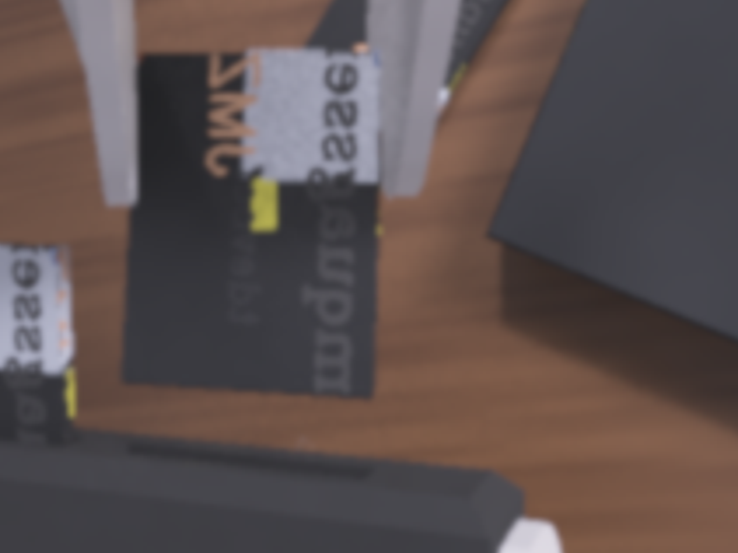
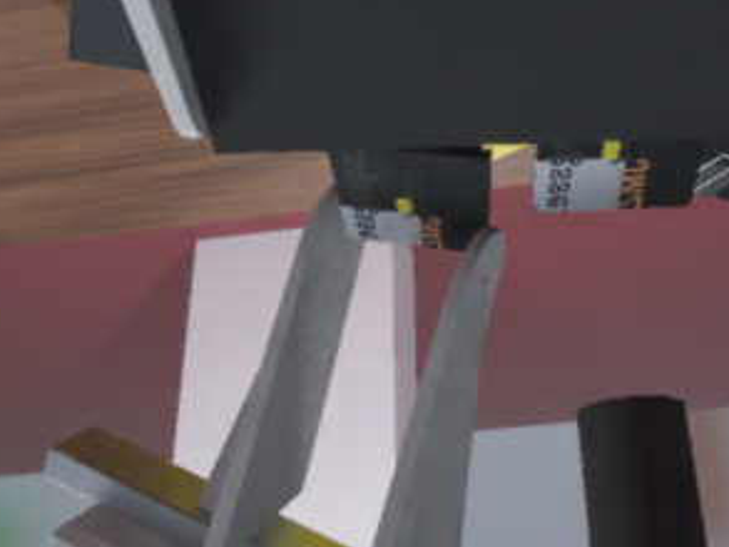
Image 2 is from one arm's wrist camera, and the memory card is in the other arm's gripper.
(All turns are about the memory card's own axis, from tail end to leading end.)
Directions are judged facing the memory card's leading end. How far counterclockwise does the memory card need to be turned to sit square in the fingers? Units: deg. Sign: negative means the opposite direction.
-16
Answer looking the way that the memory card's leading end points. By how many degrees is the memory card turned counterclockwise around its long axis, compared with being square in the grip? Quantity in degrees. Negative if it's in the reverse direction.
-16
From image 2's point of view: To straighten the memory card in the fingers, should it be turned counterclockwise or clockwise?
Clockwise
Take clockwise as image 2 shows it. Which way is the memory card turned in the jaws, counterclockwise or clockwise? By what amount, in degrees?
Counterclockwise, 16 deg
